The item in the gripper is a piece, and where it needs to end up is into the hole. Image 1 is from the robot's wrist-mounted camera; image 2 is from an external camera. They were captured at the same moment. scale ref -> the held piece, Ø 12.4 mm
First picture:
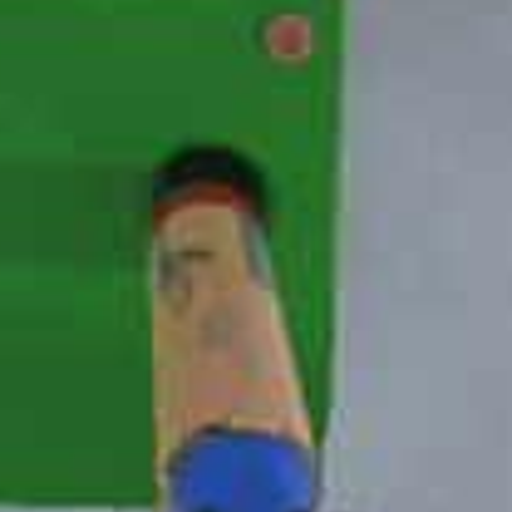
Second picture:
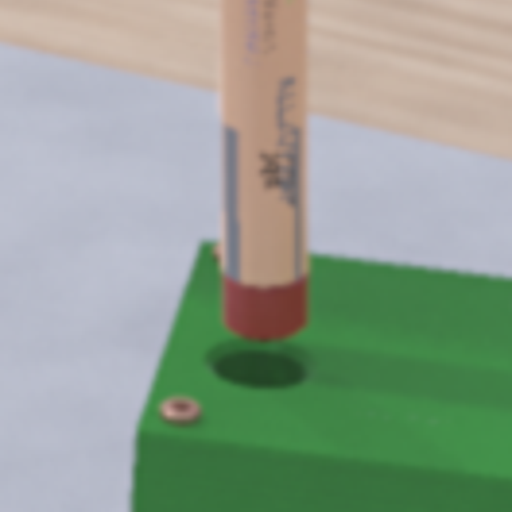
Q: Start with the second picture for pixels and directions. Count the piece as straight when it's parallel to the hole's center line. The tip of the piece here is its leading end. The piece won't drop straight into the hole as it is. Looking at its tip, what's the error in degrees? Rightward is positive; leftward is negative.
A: +5°
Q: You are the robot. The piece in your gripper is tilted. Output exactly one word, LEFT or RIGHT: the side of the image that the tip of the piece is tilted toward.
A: RIGHT
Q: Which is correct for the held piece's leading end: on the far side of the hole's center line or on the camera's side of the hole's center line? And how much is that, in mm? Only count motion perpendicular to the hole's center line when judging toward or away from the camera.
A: 1.8 mm to the far side
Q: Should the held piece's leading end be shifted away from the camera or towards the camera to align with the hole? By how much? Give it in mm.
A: 1.8 mm towards
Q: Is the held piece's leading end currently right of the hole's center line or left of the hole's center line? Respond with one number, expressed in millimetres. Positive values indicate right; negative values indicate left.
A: 0.2
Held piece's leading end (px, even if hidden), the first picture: [204, 234]
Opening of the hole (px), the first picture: [206, 204]
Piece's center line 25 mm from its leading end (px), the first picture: [214, 304]
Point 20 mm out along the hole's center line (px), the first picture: [198, 260]
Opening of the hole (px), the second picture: [260, 362]
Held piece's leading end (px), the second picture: [265, 325]
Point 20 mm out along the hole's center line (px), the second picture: [272, 238]
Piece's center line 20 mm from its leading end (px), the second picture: [265, 200]
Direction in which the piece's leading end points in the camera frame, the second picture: [0.04, 0.86, 0.52]
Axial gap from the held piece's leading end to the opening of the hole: 5.2 mm
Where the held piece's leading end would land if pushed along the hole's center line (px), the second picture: [263, 357]
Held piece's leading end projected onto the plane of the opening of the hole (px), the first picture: [206, 220]
